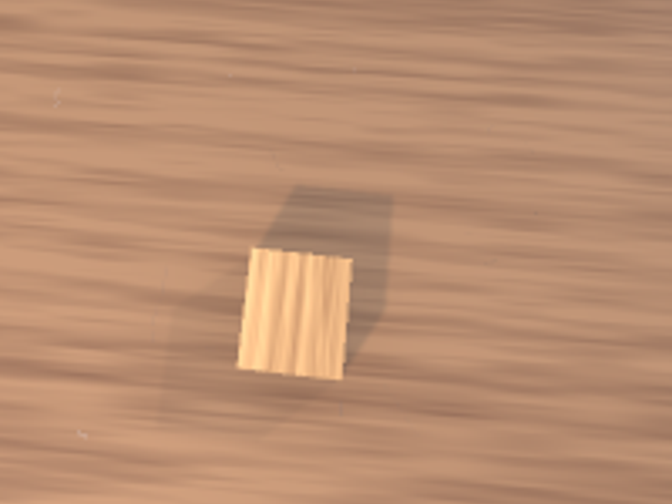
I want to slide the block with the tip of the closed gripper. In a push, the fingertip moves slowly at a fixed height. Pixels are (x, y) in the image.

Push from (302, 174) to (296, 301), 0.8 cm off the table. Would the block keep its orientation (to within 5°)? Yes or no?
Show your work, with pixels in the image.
In the image, it goes mostly down.
The center of mass is at (295, 314).
The push's line passes through the center of mass.
Pushing down, through the center of mass, slides it with almost no turn.
Answer: Yes
